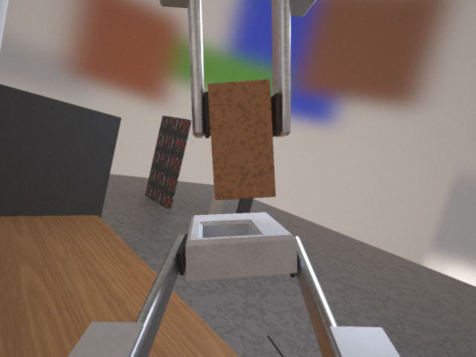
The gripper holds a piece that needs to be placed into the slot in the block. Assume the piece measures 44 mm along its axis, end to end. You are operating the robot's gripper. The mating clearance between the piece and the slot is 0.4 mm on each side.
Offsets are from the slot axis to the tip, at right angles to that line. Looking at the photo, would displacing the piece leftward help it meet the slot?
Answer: Yes

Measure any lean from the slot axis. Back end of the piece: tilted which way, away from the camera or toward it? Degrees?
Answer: Away from the camera, 2°

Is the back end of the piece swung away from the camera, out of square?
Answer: Yes

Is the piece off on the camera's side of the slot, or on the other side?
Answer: the camera's side

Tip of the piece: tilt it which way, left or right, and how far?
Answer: 3° to the left
